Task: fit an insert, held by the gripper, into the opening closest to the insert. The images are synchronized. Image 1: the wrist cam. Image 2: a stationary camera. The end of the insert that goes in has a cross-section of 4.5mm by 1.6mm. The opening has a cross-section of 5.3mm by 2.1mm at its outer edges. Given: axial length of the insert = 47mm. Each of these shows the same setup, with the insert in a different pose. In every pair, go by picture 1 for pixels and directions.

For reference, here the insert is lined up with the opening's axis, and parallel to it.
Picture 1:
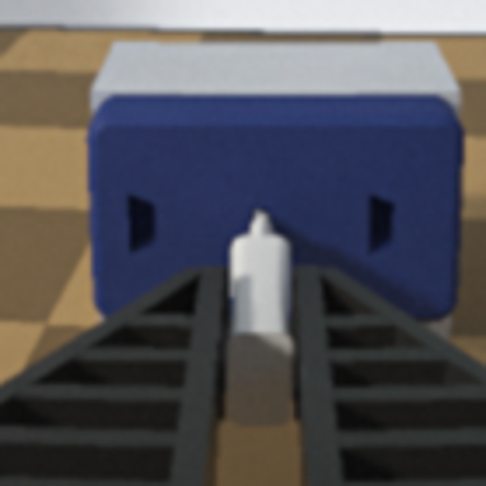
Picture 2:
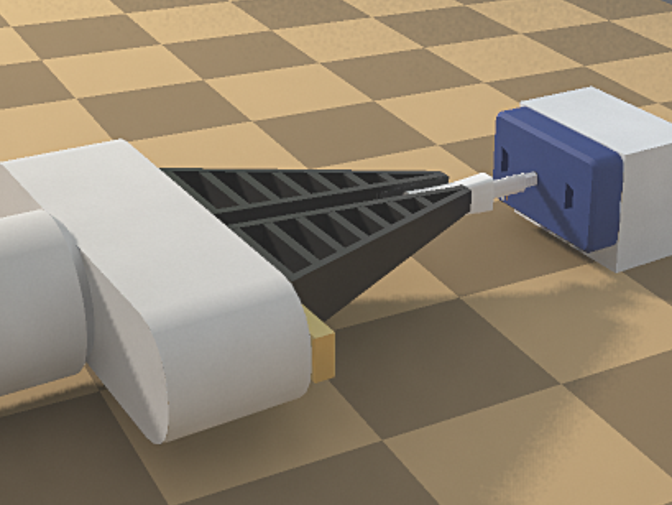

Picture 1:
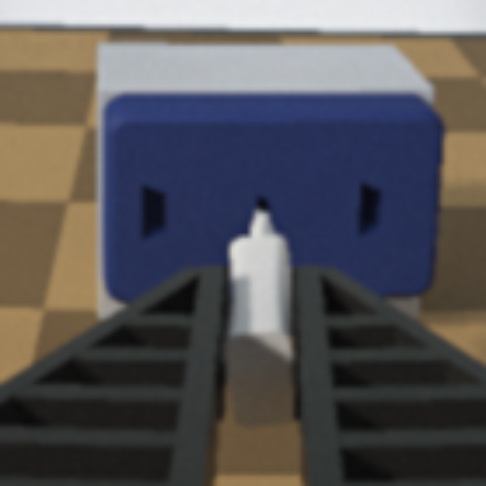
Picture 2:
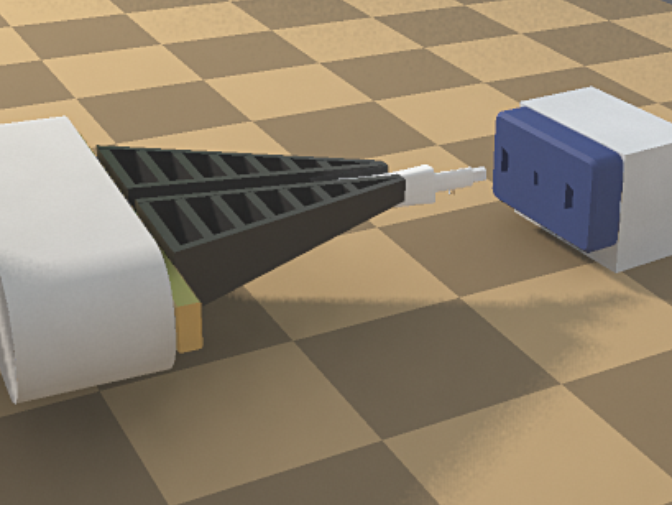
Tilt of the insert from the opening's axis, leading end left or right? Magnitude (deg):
7° right

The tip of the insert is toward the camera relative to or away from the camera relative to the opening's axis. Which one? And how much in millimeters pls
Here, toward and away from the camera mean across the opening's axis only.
5.3 mm toward

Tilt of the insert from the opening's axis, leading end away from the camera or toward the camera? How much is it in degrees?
3° away

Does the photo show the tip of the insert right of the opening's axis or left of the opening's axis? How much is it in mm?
0.7 mm left
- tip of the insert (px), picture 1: (263, 225)
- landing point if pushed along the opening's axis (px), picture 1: (247, 182)
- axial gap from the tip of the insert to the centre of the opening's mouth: 18.1 mm
